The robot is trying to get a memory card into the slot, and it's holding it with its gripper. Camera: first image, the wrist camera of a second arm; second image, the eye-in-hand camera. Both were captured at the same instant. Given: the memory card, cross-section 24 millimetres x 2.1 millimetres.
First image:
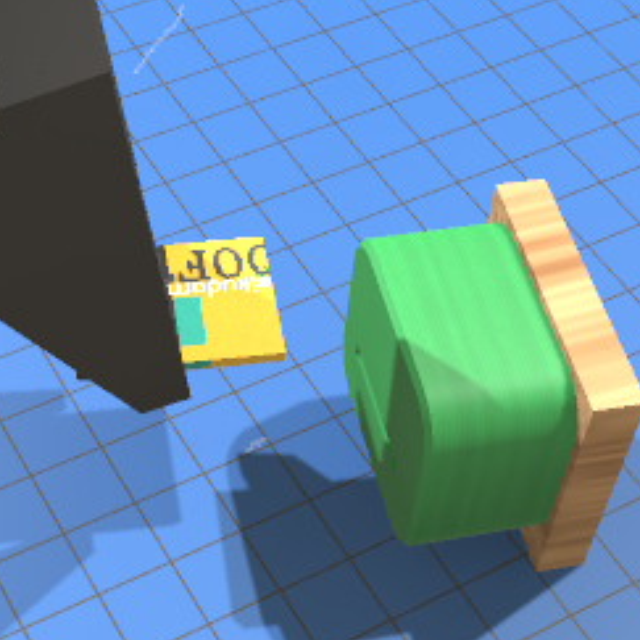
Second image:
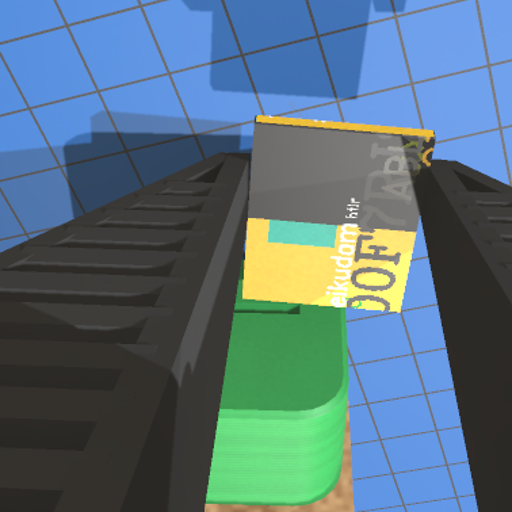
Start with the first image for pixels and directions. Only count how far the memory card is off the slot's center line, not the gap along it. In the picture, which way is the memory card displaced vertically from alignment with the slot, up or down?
Up
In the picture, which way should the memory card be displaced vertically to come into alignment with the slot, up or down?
Down
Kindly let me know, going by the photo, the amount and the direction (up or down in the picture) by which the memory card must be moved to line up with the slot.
Down, 19.3 mm
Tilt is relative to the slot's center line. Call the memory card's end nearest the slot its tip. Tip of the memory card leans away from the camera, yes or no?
No
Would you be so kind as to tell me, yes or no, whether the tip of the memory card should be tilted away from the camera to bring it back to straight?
Yes
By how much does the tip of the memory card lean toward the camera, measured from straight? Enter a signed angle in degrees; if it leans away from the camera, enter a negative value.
2°
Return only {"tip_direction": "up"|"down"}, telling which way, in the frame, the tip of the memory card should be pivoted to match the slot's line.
{"tip_direction": "up"}
